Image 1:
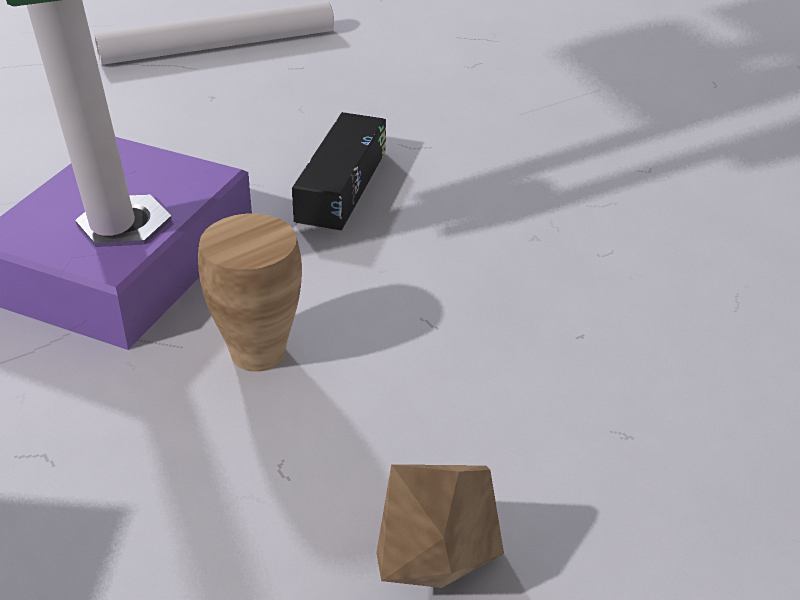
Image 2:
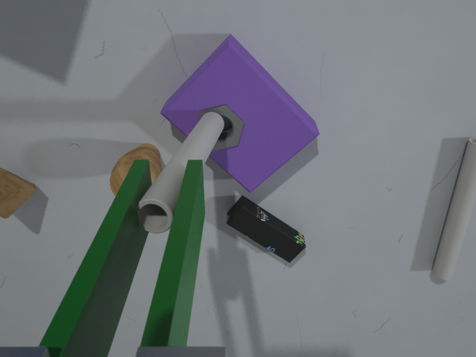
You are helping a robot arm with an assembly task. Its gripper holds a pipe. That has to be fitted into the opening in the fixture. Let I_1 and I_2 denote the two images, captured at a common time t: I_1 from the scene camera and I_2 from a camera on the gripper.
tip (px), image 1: (111, 220)
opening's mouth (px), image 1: (123, 217)
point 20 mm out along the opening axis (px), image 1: (112, 157)
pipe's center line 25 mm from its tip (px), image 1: (93, 149)
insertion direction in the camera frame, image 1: [-0.02, 0.78, 0.62]
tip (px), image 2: (212, 123)
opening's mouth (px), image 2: (219, 128)
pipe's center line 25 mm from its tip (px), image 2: (202, 139)
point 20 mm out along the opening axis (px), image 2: (217, 143)
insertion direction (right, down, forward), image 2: [0.02, -0.48, 0.88]
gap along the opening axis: 2.1 mm
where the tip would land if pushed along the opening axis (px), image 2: (212, 122)
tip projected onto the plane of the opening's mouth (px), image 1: (112, 226)

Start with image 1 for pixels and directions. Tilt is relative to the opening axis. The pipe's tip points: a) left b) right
b

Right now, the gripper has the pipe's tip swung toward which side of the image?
Right

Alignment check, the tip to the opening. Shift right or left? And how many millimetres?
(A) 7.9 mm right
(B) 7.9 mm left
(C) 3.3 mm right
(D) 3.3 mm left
C

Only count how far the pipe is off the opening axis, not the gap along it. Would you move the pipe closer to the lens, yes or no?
No

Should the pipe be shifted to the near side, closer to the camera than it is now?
No

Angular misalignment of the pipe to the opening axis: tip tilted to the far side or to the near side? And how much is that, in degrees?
6.6° to the far side

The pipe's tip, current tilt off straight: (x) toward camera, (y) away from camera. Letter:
y

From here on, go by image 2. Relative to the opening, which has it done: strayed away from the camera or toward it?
toward
